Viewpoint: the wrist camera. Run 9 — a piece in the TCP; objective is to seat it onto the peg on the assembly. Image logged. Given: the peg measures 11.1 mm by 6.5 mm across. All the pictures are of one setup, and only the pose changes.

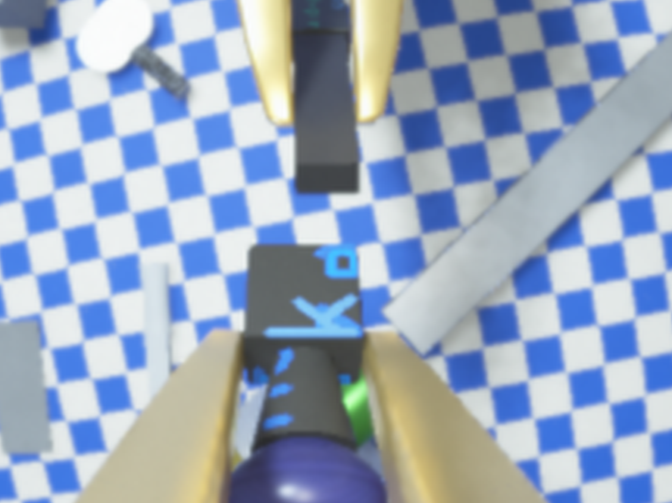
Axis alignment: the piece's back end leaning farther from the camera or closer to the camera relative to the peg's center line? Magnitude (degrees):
farther, 5.5°
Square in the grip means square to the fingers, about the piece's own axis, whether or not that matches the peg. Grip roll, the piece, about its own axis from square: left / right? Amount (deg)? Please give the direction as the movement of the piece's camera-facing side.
left, 1.2°
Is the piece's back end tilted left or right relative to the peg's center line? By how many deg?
left, 0.3°
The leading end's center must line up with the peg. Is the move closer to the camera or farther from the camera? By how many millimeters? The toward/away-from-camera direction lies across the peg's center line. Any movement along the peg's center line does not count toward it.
closer, 1.3 mm
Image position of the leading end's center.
(302, 268)
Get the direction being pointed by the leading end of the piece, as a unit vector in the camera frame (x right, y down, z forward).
[0.01, -0.79, 0.62]
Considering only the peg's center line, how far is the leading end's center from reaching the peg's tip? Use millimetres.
20.3 mm

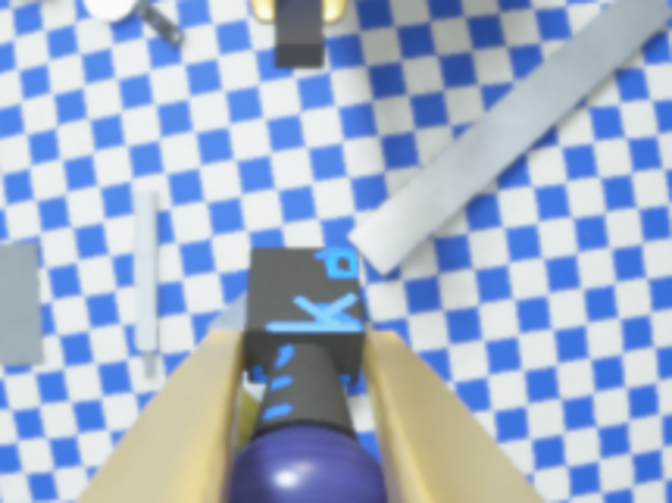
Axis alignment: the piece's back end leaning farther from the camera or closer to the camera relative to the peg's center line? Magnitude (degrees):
0.0°
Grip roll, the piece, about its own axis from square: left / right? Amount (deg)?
0.0°
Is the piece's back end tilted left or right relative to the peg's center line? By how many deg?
0.0°
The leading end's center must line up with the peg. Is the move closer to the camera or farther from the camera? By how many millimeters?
0.0 mm
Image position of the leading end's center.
(302, 274)
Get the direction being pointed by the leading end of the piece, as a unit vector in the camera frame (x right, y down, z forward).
[0.01, -0.72, 0.69]
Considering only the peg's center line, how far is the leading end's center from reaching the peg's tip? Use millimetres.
69.8 mm

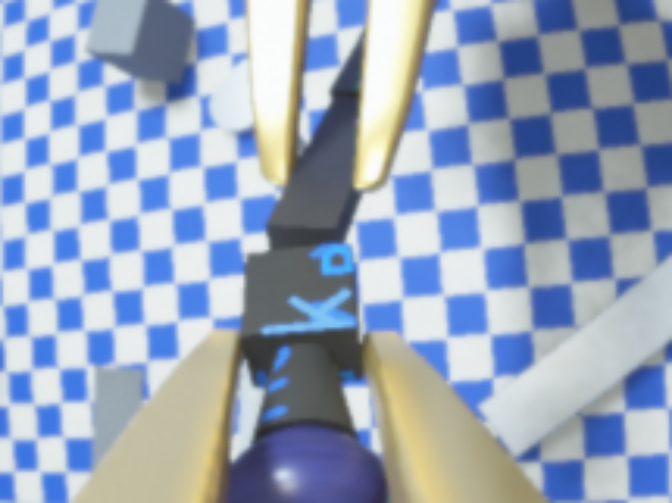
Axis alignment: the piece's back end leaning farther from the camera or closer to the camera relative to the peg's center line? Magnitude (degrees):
farther, 0.3°
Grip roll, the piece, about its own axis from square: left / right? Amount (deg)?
left, 7.9°
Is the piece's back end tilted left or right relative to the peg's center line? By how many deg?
right, 15.9°
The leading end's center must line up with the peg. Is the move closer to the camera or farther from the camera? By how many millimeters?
closer, 0.5 mm
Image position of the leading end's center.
(302, 274)
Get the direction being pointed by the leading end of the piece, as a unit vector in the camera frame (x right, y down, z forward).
[0.01, -0.72, 0.69]
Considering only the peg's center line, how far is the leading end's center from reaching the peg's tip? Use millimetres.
5.9 mm

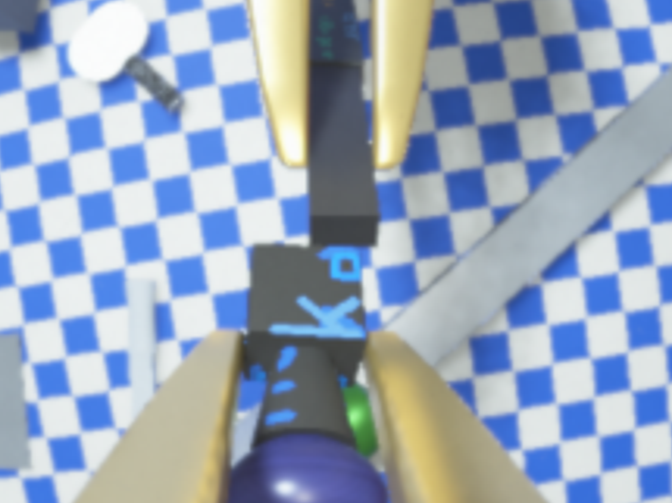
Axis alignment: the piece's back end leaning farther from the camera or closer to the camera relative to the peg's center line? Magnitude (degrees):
farther, 3.9°
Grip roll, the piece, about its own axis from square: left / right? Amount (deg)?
right, 5.0°
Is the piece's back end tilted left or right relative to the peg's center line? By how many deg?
left, 0.3°
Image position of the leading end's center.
(302, 270)
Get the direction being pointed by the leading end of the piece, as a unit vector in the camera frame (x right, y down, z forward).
[0.01, -0.77, 0.64]
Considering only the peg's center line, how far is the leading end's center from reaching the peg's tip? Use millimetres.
8.9 mm

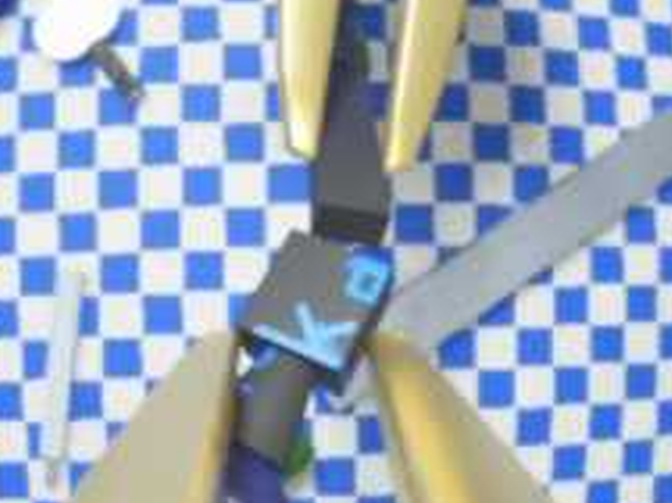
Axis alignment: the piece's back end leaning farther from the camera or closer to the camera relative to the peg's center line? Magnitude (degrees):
farther, 19.3°
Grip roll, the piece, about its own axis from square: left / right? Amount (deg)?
left, 5.5°
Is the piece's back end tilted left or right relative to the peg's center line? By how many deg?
left, 29.4°
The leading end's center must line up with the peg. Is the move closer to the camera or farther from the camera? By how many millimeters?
closer, 1.1 mm
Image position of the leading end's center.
(342, 265)
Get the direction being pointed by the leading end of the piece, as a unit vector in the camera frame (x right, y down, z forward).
[0.46, -0.82, 0.34]
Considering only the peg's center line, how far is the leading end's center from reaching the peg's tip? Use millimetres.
7.6 mm
